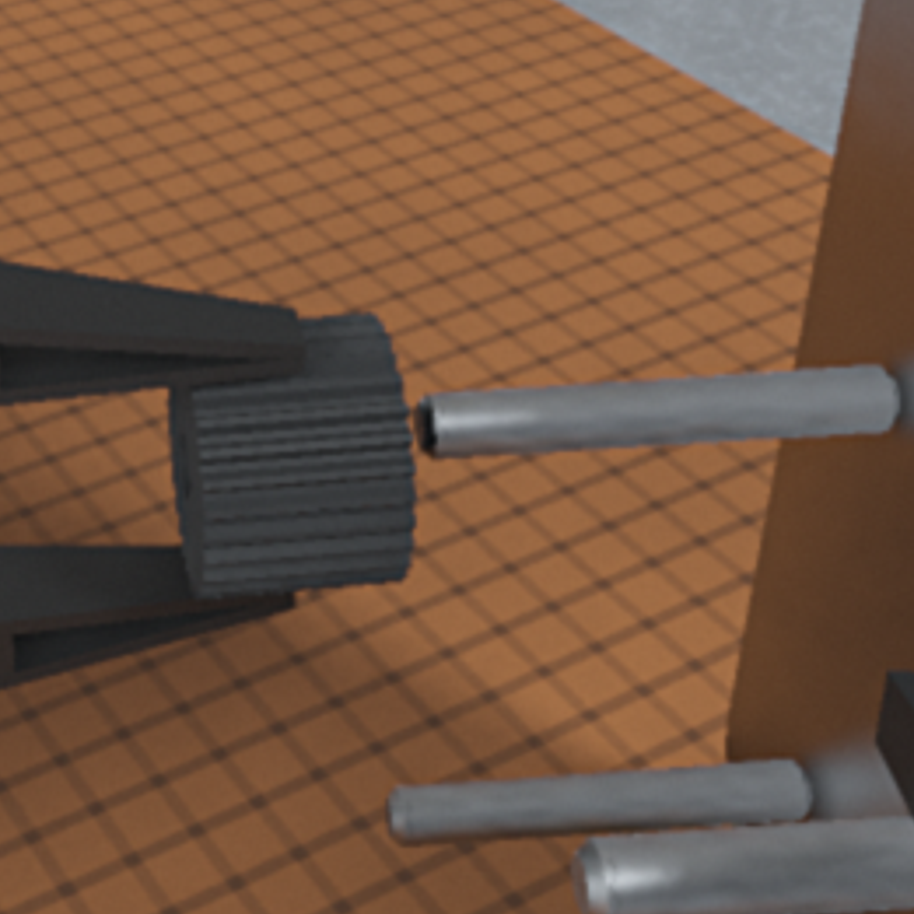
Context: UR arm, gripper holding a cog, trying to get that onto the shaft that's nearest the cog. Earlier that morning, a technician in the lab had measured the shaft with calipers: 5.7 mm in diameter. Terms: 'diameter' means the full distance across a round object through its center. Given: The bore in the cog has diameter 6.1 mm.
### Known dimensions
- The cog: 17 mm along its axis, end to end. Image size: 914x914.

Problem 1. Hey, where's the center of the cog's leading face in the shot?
(383, 446)
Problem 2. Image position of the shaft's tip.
(418, 427)
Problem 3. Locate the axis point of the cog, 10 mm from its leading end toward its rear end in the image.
(268, 455)
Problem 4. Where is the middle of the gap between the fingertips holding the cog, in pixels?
(295, 462)
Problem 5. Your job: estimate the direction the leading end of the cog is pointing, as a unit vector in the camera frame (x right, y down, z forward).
[1.00, -0.07, 0.05]
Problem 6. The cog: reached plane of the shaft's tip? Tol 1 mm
no
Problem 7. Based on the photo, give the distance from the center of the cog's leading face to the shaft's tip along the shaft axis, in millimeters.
3 mm
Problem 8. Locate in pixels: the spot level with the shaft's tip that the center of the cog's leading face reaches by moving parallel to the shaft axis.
(419, 443)
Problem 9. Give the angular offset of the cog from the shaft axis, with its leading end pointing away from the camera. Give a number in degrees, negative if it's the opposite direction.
+1
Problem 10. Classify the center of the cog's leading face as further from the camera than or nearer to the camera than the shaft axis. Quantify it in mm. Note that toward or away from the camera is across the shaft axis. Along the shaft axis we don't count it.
0 mm
